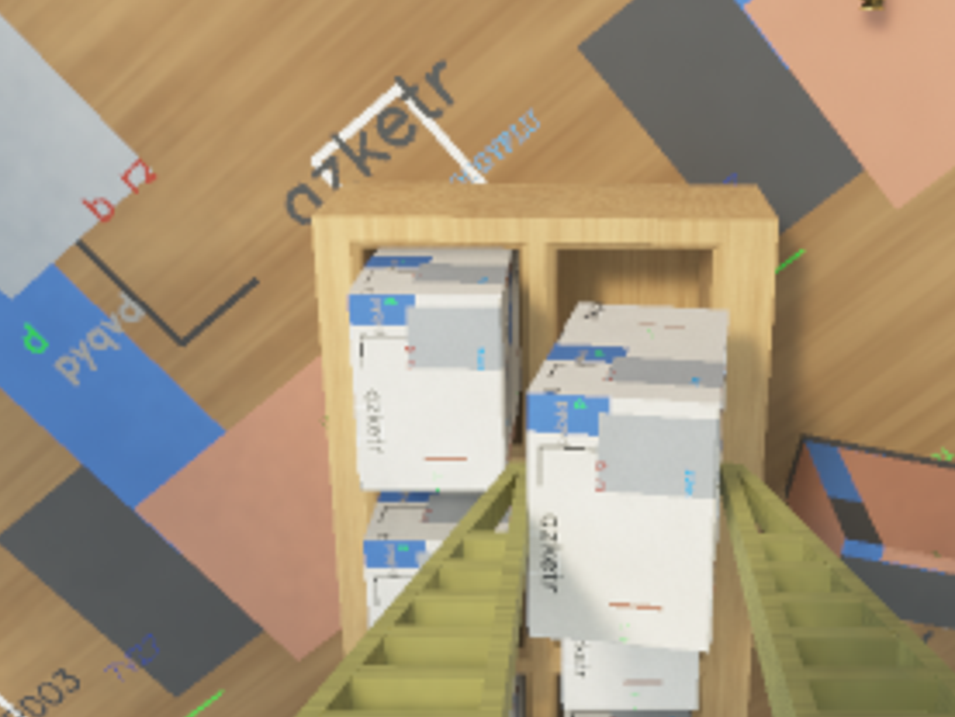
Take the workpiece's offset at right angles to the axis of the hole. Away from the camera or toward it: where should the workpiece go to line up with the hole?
Toward it
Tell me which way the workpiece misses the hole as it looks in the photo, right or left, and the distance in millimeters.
Right, 2.6 millimeters
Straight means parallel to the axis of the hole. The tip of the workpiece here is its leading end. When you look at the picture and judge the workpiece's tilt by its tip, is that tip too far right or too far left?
The tip is too far right.
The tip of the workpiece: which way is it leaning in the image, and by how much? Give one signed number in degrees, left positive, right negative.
-8°
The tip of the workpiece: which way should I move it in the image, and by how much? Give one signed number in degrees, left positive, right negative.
8°
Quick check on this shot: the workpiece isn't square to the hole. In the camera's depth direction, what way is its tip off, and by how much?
Away from the camera, 5°
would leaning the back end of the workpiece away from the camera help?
yes
